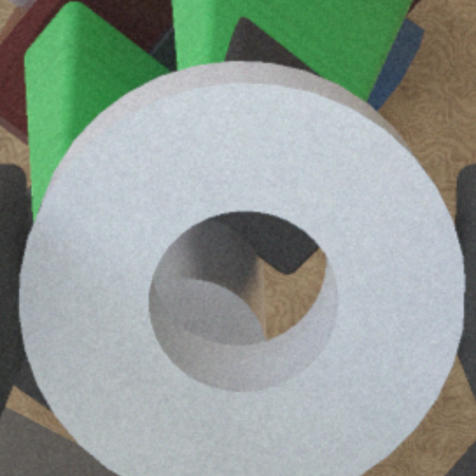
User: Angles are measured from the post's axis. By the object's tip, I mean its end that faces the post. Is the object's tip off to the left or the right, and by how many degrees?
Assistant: The left, 2°
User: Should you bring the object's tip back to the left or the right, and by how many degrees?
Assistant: The right, 2°
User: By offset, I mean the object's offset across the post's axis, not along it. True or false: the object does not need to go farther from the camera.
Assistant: False
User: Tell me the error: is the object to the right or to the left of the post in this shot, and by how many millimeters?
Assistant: To the right, 4.2 millimeters
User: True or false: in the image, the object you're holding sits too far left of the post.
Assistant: False
